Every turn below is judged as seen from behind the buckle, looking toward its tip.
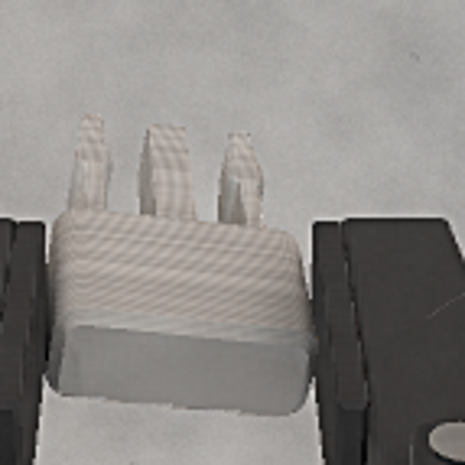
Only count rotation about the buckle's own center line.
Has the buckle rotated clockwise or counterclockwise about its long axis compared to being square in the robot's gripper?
clockwise

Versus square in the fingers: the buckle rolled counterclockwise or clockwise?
clockwise
